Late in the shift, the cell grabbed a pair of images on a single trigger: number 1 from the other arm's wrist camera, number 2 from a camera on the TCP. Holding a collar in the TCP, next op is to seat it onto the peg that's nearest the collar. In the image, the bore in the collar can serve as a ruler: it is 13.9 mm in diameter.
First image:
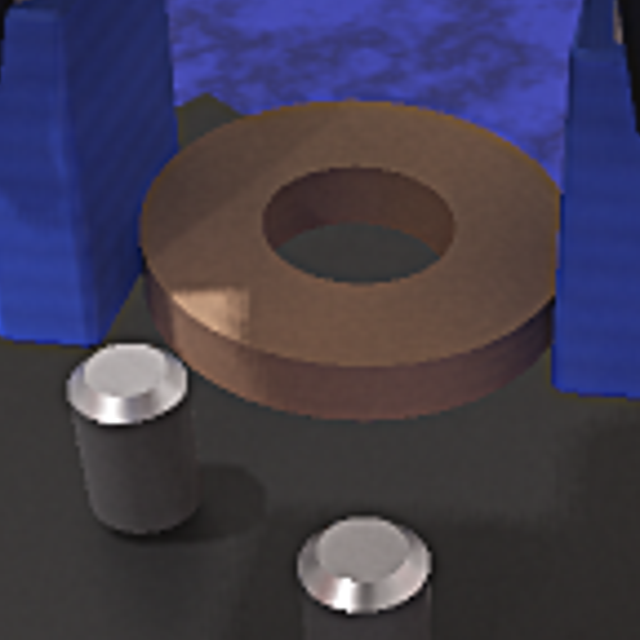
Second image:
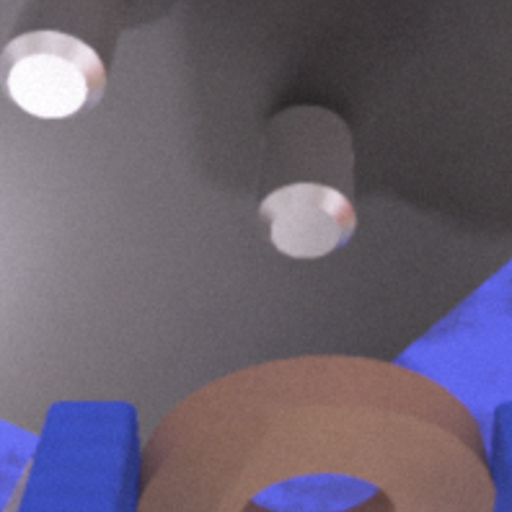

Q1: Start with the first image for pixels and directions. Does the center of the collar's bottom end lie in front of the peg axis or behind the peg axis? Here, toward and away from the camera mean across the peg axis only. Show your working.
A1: The first image: leading end at (357, 280), peg at (362, 549)
The second image: leading end at (313, 469), peg at (305, 232)
Let g be the gap along the axis, d the offset away from the first image's camera, and s the offset to the right in the first image
s ≈ 0.7 mm
In the first image it looks 19.9 mm out along the axis: 0.7 g + 0.71 d = 19.9
In the second image it looks 20.9 mm out along the axis: 0.69 g - 0.71 d - 0.17 s = 20.9
Solving: g = 29.4 mm, d = -1.0 mm
Answer: In front
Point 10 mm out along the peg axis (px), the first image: (358, 463)
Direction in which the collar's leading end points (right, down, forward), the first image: [-0.04, 0.65, 0.76]
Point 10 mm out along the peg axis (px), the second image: (304, 299)
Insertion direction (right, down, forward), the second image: [0.00, -0.51, 0.86]
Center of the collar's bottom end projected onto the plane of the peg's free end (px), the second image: (313, 238)
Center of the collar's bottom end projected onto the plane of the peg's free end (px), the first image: (371, 558)
